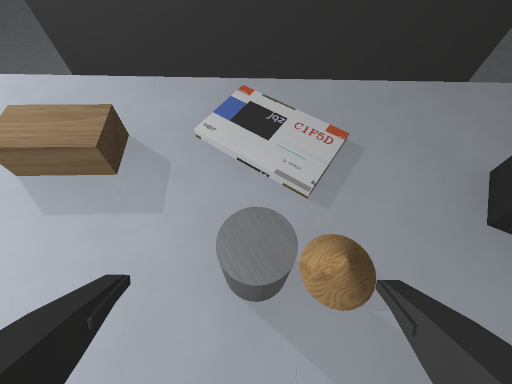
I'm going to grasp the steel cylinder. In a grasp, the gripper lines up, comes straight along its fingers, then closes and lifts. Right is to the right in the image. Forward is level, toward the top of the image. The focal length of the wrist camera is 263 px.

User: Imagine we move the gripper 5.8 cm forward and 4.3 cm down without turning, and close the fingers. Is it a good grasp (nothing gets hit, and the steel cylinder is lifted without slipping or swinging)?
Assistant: No.
